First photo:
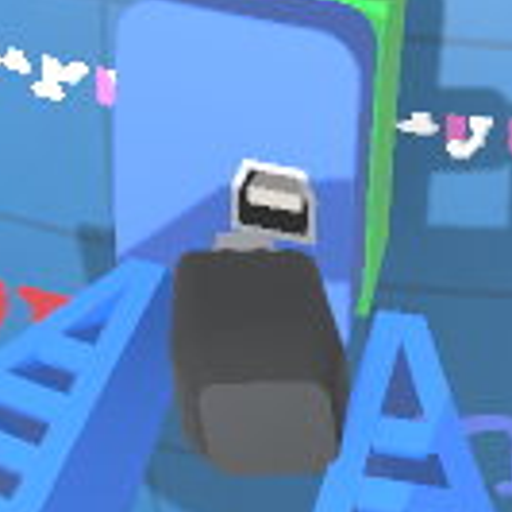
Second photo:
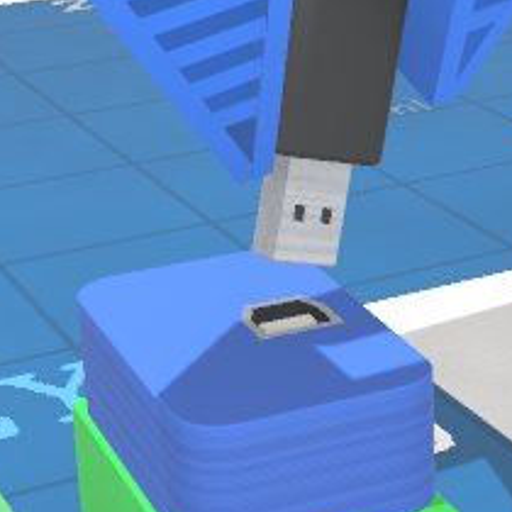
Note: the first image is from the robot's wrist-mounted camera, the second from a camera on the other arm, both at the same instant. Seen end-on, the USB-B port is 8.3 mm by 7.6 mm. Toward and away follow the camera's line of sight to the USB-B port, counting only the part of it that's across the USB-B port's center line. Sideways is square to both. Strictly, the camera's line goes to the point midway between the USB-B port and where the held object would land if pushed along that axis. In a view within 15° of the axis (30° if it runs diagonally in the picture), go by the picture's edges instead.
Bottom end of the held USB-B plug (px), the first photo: [245, 262]
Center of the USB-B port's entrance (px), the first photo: [273, 201]
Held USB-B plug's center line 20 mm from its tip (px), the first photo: [255, 338]
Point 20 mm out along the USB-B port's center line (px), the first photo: [229, 279]
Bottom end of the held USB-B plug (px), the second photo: [288, 258]
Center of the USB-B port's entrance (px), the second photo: [287, 315]
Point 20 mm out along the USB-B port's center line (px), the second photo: [279, 153]
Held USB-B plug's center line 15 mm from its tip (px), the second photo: [310, 127]
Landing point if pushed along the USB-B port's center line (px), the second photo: [291, 330]
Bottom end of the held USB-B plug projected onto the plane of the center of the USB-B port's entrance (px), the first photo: [263, 230]
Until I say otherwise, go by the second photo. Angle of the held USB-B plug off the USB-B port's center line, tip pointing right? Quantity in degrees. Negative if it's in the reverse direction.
-12
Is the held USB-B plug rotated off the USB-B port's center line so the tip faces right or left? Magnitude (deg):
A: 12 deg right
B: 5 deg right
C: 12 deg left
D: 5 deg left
C
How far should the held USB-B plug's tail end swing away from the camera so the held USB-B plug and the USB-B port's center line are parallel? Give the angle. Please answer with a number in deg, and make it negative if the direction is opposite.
-13
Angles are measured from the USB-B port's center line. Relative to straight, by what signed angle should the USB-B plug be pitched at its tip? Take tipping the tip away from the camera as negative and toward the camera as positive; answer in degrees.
-13°
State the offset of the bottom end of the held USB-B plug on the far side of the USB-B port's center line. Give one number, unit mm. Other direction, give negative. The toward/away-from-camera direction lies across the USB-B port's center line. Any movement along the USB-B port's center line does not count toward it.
-4
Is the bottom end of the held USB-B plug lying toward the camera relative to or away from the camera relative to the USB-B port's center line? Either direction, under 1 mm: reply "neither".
Toward
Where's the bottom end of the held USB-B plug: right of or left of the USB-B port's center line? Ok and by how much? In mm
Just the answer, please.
0 mm
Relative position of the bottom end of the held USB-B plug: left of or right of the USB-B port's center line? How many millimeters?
0 mm
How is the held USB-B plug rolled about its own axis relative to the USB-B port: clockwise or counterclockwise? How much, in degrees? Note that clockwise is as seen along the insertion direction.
6 deg counterclockwise
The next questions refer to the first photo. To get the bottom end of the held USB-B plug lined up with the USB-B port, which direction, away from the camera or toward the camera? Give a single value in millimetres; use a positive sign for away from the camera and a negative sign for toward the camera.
-4
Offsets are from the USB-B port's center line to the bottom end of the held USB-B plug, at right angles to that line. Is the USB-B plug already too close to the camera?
No
